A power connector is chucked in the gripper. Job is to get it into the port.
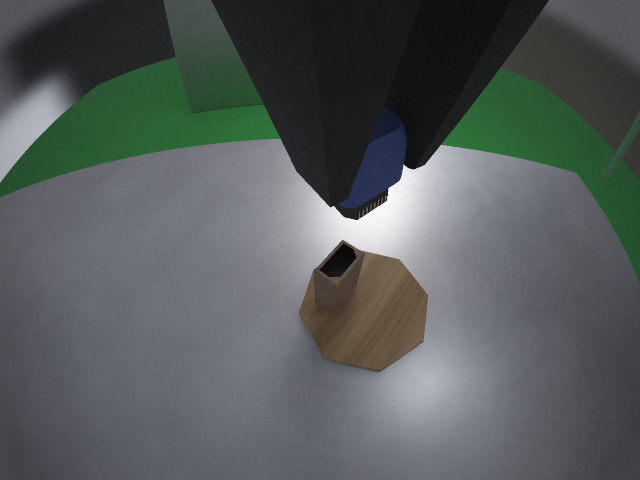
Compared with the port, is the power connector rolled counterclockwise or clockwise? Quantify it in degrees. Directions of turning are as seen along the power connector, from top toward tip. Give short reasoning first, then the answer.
Across its tip, its midline runs from (342, 215) to (384, 189)
Matched to the port, that would run from (348, 221) to (377, 184)
So it's rolled about 19° clockwise
Answer: 19° clockwise

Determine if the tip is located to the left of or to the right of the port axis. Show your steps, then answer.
Tip at (364, 202), port at (340, 261)
Gap along the axis ≈ 37.8 mm
Pushed straight in, it lands at (352, 263)
Its miss has a component of 12.5 px right
Scale that way ≈ 2.28 px/mm
Offset = 12.5 / 2.28 = 5.5 mm
Answer: right

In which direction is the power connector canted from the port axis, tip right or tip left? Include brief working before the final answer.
Tip at (364, 202)
20 mm back along its center line: (364, 157)
If it were straight, that would be at (372, 151)
The difference has a component of 7.3 px left
At about 3.75 px/mm, that's 7.3 / 3.75 = 1.9 mm
Its top leans asin(1.9 / 20) = 5° that way, so its tip points right
Answer: right

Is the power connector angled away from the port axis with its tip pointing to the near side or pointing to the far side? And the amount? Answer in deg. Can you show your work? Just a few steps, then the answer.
Tip at (364, 202)
20 mm back along its center line: (364, 157)
If it were straight, that would be at (372, 151)
The difference has a component of 6.8 px to the near side
At about 2.07 px/mm, that's 6.8 / 2.07 = 3.3 mm
Its top leans asin(3.3 / 20) = 9° that way, so its tip points to the far side
Answer: 9° to the far side
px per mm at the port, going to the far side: 1.9
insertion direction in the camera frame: [0.00, 0.57, 0.82]
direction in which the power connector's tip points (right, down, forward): [0.13, 0.44, 0.89]
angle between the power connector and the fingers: 11°
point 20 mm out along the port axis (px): (343, 233)
